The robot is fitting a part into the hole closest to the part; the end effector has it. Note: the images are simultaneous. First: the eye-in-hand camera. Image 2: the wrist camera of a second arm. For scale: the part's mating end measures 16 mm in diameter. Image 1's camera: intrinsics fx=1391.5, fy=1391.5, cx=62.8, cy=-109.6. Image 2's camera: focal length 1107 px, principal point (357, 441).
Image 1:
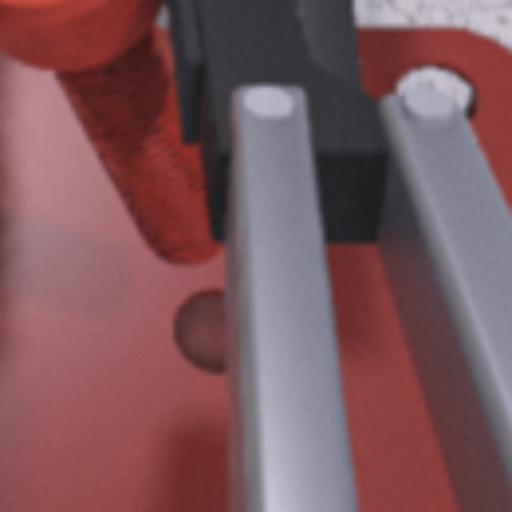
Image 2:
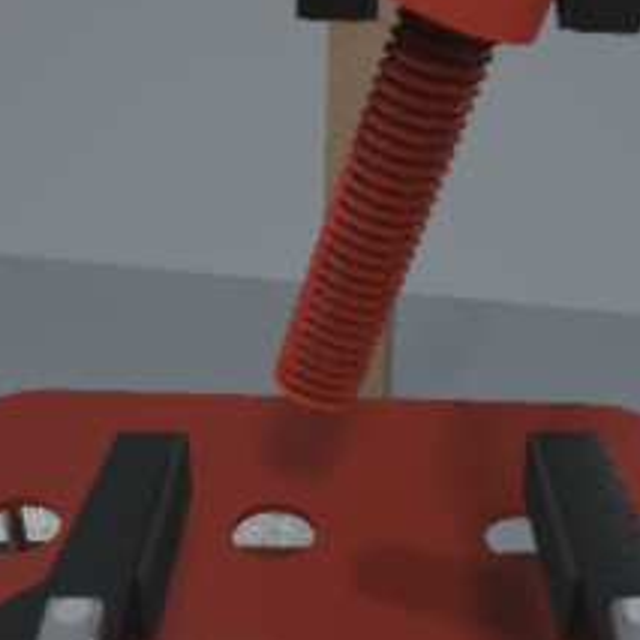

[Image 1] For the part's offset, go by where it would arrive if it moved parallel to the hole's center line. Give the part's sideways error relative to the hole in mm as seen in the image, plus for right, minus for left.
-8 mm
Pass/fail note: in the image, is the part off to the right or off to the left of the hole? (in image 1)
Off to the left
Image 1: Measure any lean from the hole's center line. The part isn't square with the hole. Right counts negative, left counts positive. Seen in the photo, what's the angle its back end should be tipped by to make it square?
-15.6°
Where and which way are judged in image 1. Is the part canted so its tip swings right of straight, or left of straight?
Right
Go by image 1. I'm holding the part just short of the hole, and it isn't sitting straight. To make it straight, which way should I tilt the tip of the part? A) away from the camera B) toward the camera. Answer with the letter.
B
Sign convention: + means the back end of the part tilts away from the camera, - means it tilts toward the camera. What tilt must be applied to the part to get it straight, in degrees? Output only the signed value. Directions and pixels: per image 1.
+6.0
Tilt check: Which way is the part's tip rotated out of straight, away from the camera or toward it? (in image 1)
The tip is rotated 6.0° away from the camera.
